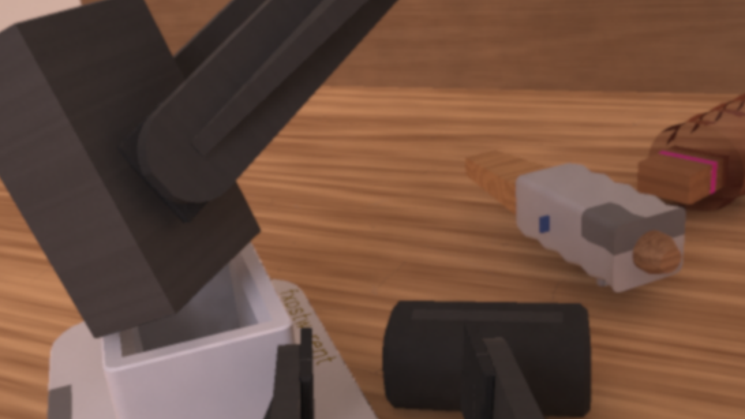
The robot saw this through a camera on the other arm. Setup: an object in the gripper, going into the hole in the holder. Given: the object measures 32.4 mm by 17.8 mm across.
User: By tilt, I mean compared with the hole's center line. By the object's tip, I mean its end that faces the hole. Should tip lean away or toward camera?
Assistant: away
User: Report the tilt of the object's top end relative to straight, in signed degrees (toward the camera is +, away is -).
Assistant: -12°
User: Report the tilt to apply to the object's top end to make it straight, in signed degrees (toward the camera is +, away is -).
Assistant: +12°
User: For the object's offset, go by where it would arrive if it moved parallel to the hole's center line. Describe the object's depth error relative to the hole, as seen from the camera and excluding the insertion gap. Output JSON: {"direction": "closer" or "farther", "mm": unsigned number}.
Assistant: {"direction": "closer", "mm": 6}
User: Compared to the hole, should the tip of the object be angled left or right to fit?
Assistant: Left.
